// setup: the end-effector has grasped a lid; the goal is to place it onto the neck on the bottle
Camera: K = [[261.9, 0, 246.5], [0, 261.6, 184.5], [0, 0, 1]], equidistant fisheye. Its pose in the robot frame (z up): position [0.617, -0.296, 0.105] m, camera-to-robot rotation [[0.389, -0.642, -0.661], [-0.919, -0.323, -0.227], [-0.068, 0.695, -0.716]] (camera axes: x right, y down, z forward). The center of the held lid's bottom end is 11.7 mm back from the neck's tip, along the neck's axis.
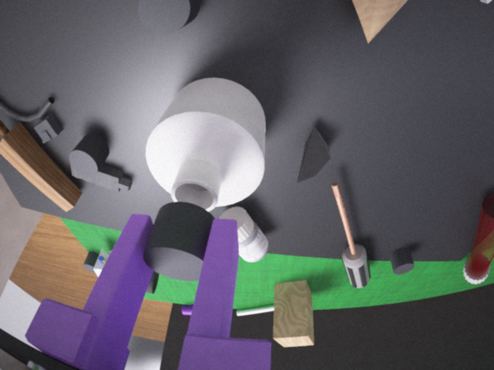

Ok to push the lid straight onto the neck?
Yes. It's lined up and straight, so slide it straight on.
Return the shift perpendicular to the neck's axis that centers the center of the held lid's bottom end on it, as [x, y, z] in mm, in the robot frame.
[0.0, 0.0, 0.0]
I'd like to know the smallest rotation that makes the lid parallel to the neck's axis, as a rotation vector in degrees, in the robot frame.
[0, 0, 0]
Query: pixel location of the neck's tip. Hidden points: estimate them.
(193, 197)
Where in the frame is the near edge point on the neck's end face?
(198, 181)
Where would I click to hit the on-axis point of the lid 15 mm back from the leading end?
(177, 257)
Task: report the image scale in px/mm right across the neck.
2.6
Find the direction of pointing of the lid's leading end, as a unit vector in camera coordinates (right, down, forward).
[0.07, -0.70, 0.72]
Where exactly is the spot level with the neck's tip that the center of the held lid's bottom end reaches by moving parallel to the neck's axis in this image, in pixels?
(193, 197)
